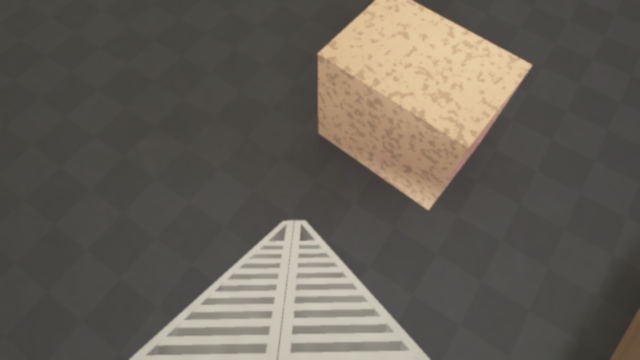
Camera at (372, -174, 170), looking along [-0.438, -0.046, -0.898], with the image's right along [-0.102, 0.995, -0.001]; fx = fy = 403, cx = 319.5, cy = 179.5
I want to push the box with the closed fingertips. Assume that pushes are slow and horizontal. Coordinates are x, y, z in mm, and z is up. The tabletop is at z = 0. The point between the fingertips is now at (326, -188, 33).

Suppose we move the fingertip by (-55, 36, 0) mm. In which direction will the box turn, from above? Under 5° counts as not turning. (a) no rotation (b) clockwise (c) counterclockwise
a

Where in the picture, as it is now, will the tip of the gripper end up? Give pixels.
(398, 111)

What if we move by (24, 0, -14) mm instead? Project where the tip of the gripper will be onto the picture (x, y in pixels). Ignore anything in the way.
(288, 305)

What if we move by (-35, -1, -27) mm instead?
(305, 177)

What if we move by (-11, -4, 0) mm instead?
(287, 201)

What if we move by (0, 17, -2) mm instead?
(343, 236)

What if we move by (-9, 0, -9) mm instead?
(298, 215)

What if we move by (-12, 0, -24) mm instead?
(301, 222)
